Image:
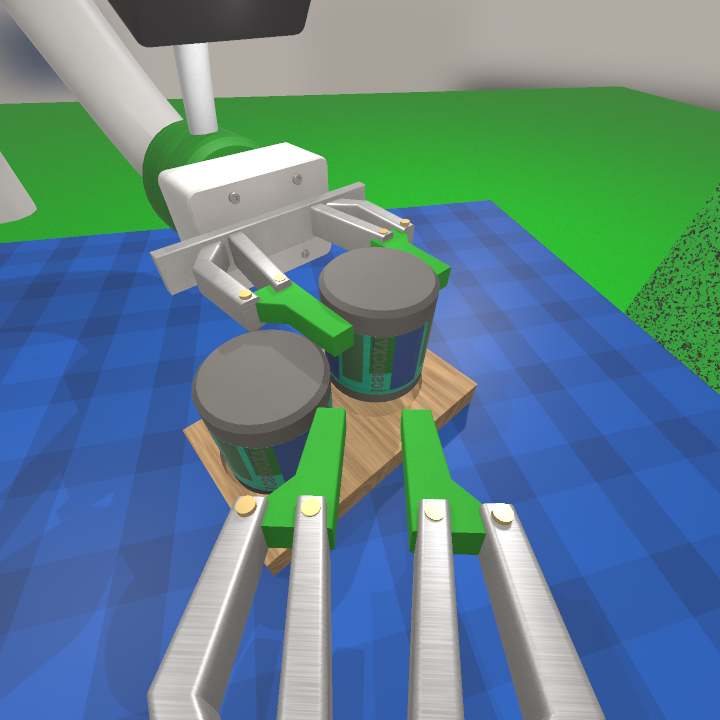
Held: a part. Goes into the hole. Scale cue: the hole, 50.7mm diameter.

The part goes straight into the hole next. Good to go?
Yes. It's lined up and straight, so push it straight in.
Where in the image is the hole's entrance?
(371, 374)
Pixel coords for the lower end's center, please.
(373, 366)
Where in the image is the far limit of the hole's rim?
(374, 339)
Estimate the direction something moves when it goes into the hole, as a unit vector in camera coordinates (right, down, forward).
[-0.02, 0.68, 0.73]
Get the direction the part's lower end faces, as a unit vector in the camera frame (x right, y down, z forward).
[-0.01, 0.68, 0.73]
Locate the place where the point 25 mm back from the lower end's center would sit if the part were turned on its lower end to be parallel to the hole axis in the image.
(376, 328)
